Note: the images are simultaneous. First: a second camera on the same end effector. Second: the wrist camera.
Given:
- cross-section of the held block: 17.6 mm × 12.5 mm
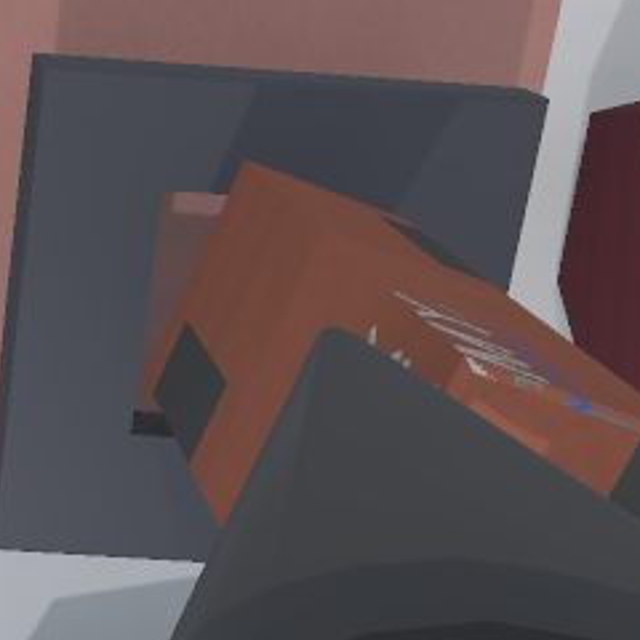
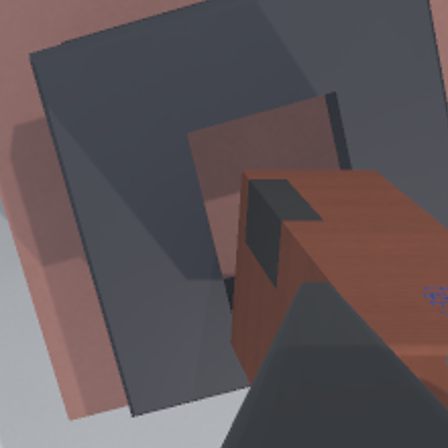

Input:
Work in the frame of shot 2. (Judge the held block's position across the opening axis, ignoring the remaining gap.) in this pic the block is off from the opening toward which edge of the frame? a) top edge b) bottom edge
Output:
b

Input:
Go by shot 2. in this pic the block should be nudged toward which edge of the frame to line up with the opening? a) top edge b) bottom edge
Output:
a

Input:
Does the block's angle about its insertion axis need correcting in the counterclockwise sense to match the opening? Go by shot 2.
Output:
Yes.

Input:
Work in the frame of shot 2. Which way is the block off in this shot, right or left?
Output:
It's off to the right.
